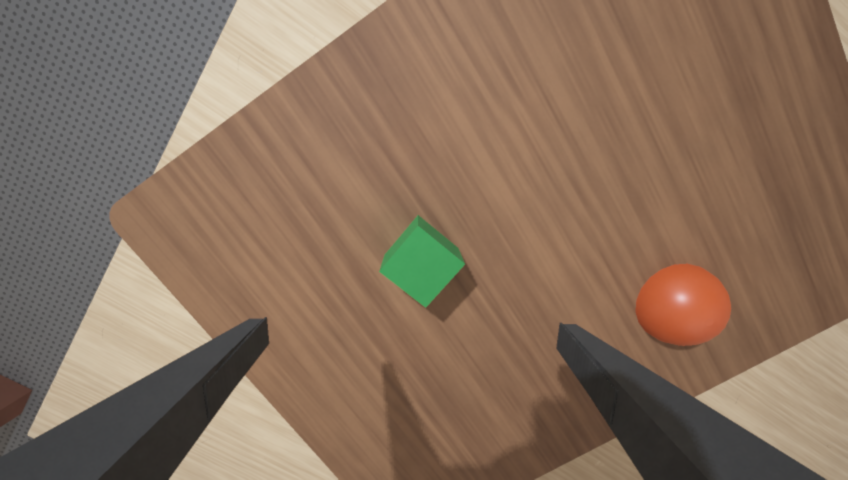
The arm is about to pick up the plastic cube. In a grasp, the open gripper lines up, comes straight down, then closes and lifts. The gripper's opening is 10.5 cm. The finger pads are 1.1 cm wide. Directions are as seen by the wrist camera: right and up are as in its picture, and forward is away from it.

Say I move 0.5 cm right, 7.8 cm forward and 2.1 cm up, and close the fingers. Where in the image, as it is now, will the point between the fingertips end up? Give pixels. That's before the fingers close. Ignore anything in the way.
[426, 261]

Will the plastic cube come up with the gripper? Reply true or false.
true
